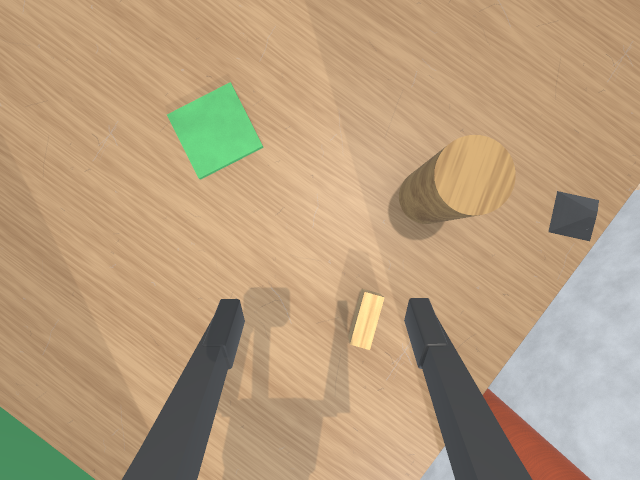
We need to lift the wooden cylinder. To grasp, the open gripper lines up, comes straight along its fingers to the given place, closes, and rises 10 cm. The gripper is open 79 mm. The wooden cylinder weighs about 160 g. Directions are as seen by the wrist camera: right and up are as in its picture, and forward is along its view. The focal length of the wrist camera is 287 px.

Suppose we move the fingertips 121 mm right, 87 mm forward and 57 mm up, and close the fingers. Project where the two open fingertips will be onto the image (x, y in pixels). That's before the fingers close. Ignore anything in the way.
[426, 211] and [527, 210]

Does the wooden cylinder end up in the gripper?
No

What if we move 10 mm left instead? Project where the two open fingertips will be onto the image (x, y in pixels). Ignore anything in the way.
[222, 310] and [385, 309]

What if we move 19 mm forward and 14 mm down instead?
[252, 326] and [395, 326]

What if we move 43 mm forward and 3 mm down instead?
[260, 298] and [385, 297]

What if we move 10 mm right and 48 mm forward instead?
[277, 292] and [399, 291]

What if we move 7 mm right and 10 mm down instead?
[256, 331] and [419, 330]

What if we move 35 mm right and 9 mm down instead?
[314, 328] and [478, 327]

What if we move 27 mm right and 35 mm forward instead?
[303, 296] and [433, 295]

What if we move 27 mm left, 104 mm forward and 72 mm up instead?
[243, 195] and [337, 194]
